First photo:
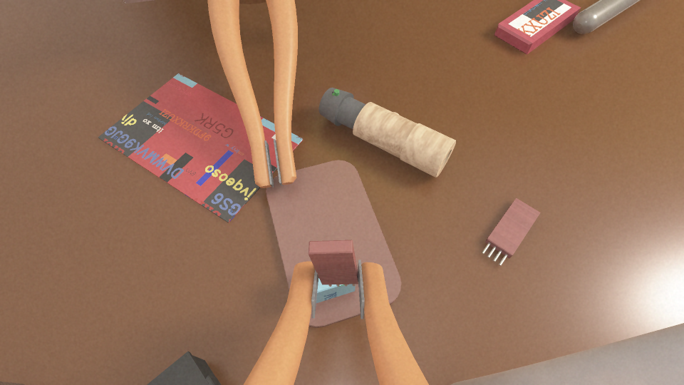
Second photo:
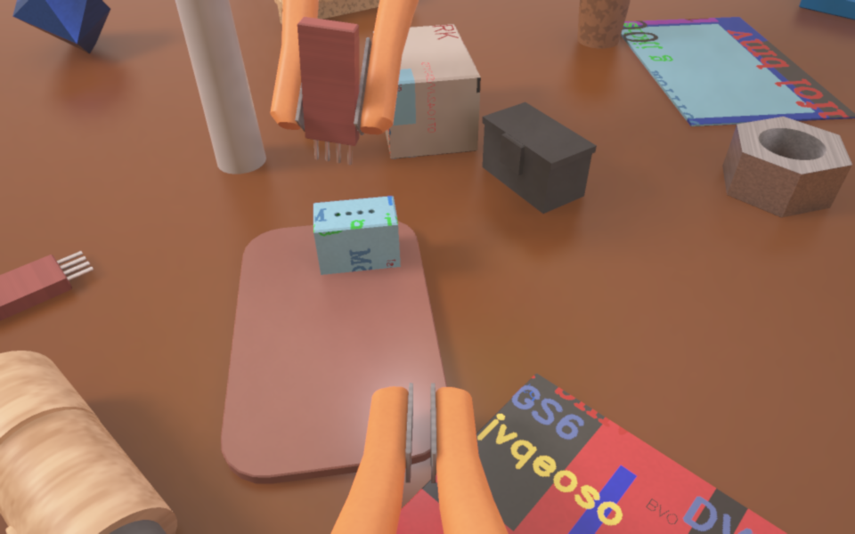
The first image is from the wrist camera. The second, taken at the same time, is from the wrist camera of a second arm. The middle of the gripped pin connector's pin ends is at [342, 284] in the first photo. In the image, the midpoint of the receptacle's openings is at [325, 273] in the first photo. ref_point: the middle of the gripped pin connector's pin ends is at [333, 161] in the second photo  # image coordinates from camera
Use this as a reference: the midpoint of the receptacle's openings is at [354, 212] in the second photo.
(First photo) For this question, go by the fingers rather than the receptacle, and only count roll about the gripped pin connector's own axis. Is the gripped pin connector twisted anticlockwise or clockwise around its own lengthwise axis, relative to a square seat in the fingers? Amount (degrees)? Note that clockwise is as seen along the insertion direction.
0°
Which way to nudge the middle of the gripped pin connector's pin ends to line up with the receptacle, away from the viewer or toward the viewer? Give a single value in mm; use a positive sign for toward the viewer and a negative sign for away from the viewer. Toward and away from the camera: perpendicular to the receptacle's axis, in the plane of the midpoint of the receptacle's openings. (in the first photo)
-7.2
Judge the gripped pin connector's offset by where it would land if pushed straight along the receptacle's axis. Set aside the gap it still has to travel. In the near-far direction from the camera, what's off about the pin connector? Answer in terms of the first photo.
It's too near the camera.
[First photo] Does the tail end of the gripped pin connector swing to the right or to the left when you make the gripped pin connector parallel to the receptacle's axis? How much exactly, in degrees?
5° right
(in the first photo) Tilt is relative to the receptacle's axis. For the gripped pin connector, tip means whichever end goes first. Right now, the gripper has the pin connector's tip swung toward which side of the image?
Right
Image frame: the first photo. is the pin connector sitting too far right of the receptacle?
yes
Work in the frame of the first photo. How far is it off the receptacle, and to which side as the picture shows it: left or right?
5.1 mm to the right
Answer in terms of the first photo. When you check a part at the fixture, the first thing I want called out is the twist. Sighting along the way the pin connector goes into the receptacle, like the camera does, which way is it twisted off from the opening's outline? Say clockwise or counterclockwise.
clockwise
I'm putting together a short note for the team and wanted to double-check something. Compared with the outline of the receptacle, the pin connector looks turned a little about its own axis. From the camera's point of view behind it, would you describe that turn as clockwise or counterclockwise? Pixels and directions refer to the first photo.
Clockwise
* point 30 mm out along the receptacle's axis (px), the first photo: [321, 239]
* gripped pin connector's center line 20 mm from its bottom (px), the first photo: [335, 262]
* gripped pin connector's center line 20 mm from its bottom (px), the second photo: [330, 77]
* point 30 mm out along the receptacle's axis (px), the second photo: [340, 87]
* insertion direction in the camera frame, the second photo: [0.01, 0.74, 0.67]
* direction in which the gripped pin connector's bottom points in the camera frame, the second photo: [-0.07, 0.73, 0.68]
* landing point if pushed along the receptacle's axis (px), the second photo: [337, 193]
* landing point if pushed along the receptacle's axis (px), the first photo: [342, 292]
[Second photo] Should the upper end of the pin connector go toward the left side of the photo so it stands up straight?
Yes
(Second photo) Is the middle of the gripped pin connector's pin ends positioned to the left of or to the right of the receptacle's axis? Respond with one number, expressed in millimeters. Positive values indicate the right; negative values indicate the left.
-3.3
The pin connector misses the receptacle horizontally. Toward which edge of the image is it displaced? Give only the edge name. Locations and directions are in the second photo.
left
